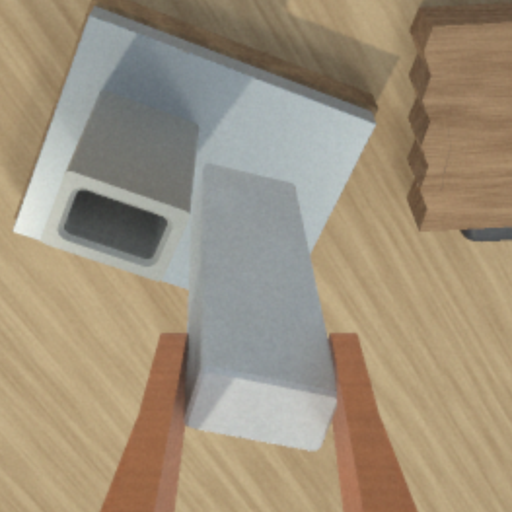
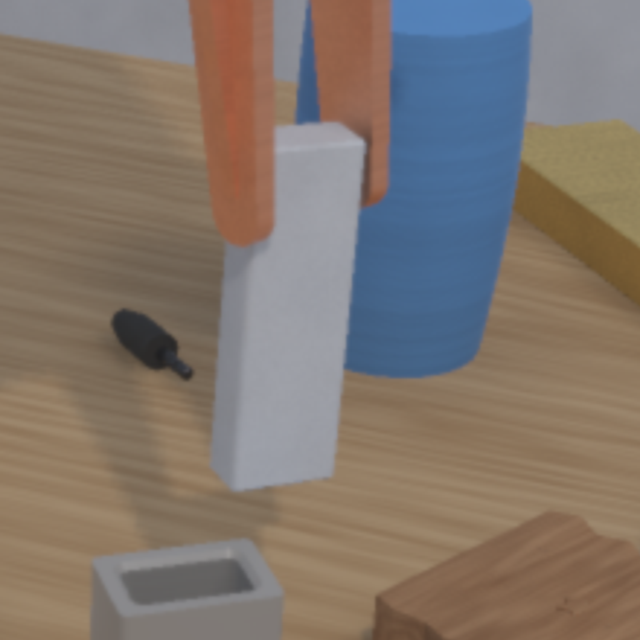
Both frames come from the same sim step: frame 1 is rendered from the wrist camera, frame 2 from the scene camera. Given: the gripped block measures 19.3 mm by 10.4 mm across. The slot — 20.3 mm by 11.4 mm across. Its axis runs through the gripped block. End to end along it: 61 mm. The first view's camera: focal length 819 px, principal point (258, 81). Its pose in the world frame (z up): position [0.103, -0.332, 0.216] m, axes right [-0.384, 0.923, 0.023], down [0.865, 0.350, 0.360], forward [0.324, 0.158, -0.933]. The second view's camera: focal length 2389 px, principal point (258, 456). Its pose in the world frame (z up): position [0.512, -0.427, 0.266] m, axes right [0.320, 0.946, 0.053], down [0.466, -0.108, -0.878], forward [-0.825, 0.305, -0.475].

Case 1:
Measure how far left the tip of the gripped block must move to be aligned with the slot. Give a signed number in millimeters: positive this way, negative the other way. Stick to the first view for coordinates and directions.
25.3
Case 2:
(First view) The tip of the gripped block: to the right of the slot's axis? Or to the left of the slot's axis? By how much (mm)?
25.3 mm right
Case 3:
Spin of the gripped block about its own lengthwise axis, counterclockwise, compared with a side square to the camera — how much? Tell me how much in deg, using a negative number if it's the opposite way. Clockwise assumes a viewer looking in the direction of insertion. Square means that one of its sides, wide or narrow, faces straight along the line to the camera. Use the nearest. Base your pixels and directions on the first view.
-21
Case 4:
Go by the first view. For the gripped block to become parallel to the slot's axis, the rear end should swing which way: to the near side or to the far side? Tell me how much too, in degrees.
1° to the far side
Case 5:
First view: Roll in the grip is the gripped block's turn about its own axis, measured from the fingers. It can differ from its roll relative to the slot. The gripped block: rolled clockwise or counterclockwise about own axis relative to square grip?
clockwise
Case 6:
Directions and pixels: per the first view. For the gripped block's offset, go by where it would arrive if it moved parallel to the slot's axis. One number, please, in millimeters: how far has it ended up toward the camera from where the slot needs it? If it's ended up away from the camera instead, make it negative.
+14.8 mm
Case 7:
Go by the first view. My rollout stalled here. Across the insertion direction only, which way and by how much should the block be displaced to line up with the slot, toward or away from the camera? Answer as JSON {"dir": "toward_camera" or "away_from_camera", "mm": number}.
{"dir": "away_from_camera", "mm": 14.8}
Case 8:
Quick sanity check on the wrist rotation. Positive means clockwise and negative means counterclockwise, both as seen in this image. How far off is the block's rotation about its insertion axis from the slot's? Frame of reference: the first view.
-6°
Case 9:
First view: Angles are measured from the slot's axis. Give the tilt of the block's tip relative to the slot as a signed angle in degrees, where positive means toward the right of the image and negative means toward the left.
-2°
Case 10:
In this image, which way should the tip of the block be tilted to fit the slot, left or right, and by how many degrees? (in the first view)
Right, 2 degrees
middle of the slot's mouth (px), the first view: (115, 227)
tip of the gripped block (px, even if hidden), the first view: (243, 194)
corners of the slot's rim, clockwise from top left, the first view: (77, 189), (169, 221), (151, 264), (60, 234)
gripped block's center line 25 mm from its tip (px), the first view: (249, 263)
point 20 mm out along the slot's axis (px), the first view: (100, 283)
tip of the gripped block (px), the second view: (271, 472)
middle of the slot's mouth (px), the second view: (187, 576)
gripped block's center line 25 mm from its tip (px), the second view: (282, 338)
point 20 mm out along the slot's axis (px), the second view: (192, 468)
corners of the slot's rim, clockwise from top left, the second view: (117, 566), (236, 551), (258, 586), (136, 602)
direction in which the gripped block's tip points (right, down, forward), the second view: [-0.07, 0.89, 0.45]
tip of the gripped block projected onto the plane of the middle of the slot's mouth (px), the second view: (269, 501)
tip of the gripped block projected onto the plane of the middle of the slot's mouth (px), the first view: (243, 181)
